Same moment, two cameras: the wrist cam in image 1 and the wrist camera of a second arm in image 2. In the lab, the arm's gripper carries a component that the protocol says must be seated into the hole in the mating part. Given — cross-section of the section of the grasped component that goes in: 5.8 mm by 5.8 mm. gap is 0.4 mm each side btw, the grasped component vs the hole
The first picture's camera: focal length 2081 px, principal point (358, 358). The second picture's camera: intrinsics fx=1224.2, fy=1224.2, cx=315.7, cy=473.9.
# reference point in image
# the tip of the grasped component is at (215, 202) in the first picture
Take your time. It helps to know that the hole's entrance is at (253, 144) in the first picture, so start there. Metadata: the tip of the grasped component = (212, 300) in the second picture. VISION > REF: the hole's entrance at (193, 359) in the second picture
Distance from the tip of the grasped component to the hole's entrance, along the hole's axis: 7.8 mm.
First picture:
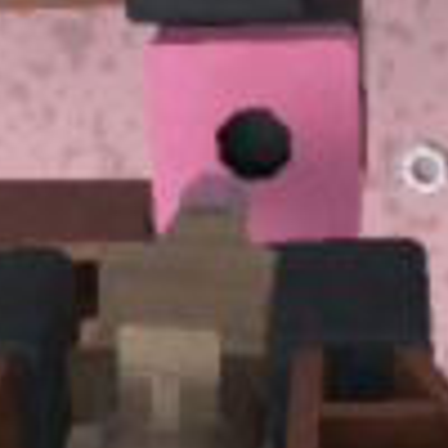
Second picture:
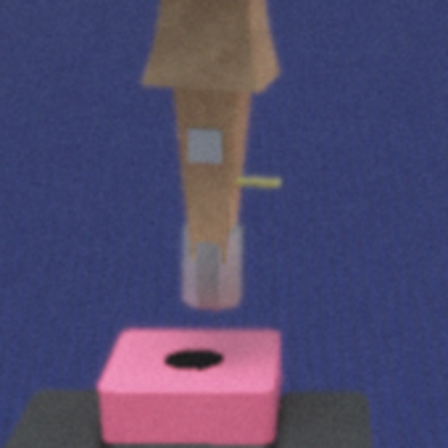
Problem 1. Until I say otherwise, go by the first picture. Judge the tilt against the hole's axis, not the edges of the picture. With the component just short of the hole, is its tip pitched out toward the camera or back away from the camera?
Out toward the camera
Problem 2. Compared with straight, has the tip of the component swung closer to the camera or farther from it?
closer
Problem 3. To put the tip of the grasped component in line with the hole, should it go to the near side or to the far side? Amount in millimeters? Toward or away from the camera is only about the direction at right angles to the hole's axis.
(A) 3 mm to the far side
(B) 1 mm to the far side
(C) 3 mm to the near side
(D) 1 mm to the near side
C
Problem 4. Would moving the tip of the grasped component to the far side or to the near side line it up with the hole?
Near side
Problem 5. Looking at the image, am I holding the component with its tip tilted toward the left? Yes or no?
Yes
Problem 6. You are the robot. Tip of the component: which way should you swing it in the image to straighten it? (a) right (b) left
a
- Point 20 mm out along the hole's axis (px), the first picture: (233, 221)
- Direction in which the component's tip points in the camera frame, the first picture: [0.00, -0.44, 0.90]
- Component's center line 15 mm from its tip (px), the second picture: (213, 158)
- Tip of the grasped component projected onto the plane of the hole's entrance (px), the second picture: (215, 369)
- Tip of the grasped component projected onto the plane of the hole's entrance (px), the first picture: (223, 173)
